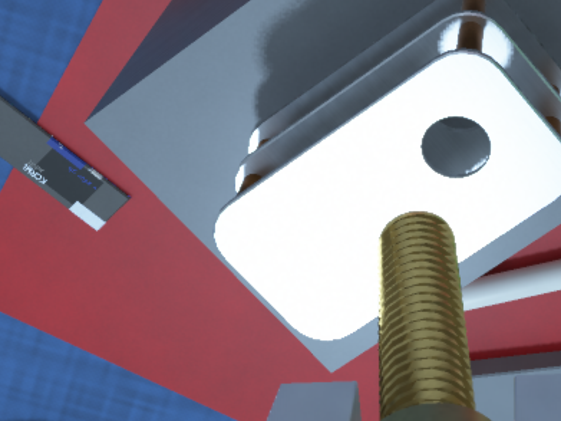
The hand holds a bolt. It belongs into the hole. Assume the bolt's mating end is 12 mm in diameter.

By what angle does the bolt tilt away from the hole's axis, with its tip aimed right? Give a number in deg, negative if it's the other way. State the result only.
-7
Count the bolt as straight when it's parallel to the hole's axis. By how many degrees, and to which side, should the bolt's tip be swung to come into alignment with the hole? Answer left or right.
7 degrees, right
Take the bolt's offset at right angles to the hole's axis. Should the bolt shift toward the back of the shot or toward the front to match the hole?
Toward the back
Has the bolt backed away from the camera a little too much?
No
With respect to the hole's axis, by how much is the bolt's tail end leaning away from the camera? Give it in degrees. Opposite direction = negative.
-1
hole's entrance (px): (456, 147)
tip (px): (416, 242)
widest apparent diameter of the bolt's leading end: 77 px
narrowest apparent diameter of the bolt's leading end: 66 px
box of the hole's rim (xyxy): [420, 115, 491, 178]
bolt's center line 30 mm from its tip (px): (425, 373)
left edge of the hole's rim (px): (420, 143)
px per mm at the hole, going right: 5.4
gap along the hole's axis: 45.3 mm
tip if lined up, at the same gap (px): (439, 294)
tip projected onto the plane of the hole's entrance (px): (437, 103)
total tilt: 7 deg
